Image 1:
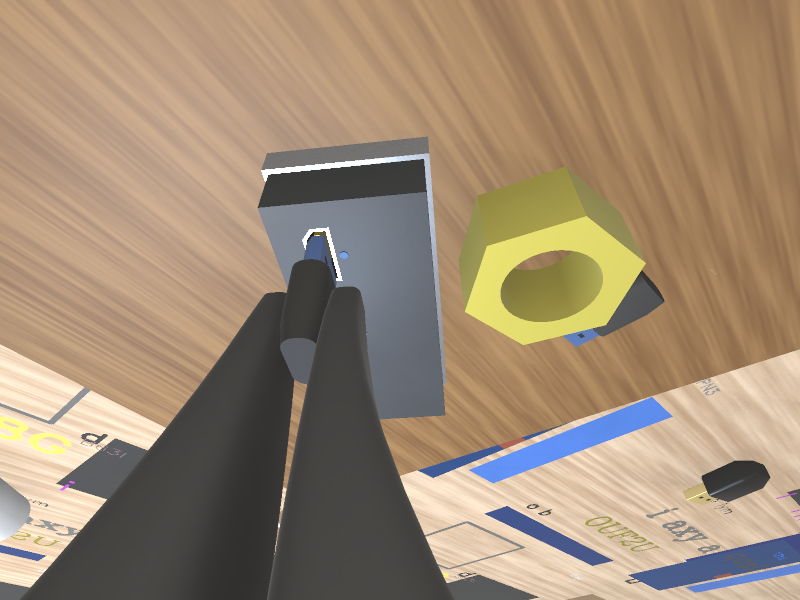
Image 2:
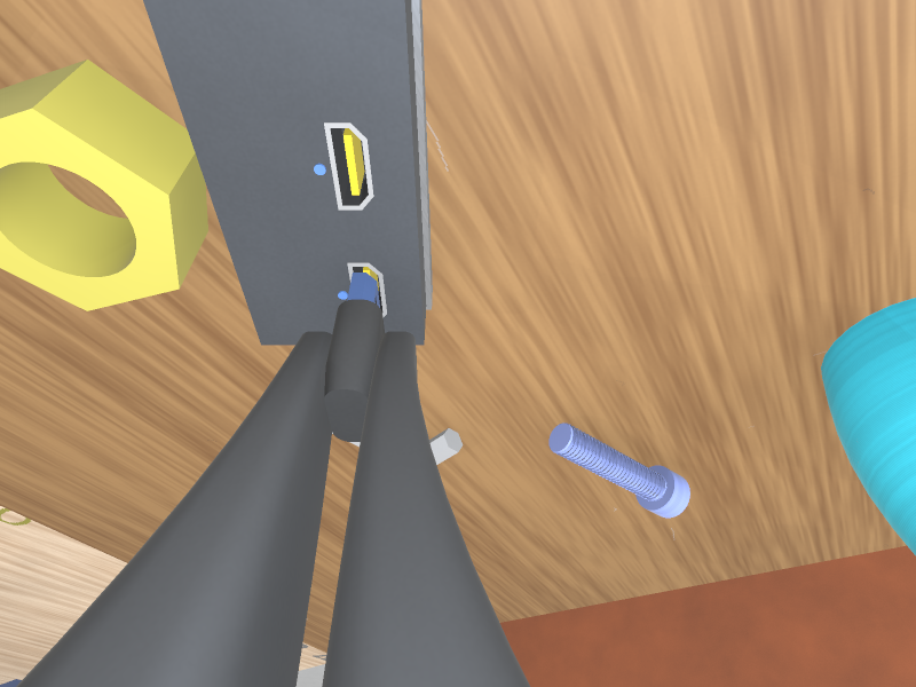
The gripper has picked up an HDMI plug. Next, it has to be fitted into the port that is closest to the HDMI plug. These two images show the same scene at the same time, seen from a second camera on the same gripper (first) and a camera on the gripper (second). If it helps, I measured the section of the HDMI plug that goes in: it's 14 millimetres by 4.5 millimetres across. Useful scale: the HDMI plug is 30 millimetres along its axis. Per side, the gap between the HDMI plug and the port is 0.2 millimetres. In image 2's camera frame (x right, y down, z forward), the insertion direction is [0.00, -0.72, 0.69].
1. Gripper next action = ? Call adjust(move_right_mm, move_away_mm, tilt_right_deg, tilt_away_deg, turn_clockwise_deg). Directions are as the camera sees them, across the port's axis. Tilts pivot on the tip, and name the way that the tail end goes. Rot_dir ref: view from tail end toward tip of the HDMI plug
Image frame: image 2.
adjust(0.0, -0.1, 0, 0, 0)
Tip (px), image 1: (321, 259)
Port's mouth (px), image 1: (321, 256)
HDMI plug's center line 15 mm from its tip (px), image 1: (313, 306)
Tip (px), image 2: (368, 299)
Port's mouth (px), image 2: (368, 294)
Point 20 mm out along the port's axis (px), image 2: (357, 367)
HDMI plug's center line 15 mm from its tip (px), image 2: (359, 353)
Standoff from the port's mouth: 1.2 mm
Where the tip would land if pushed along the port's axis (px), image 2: (368, 295)
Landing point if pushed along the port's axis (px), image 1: (321, 255)
